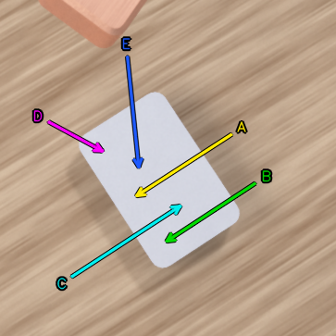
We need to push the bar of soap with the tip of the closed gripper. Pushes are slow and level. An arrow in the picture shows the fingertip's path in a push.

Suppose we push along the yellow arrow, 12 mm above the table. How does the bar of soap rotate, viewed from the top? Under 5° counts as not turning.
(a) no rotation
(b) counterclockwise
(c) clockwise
a
